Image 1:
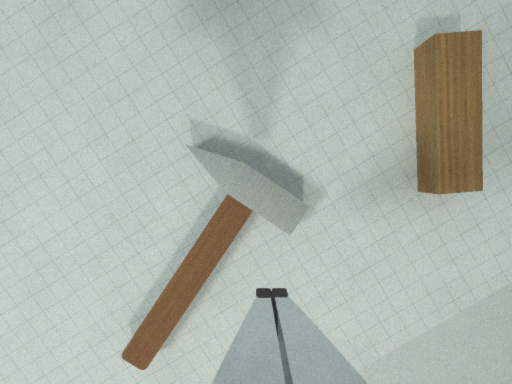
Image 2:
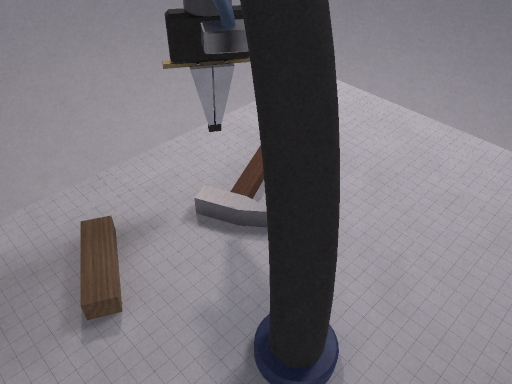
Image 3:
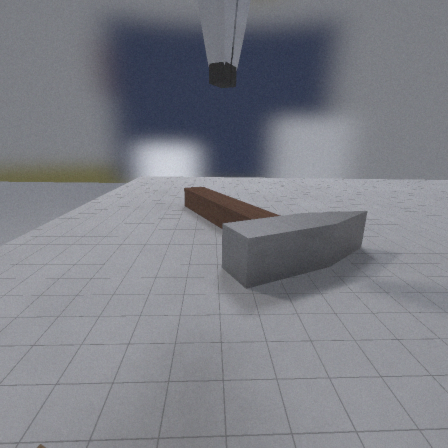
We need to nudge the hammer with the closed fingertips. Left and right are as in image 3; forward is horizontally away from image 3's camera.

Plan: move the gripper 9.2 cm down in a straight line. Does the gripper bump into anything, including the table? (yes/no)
no
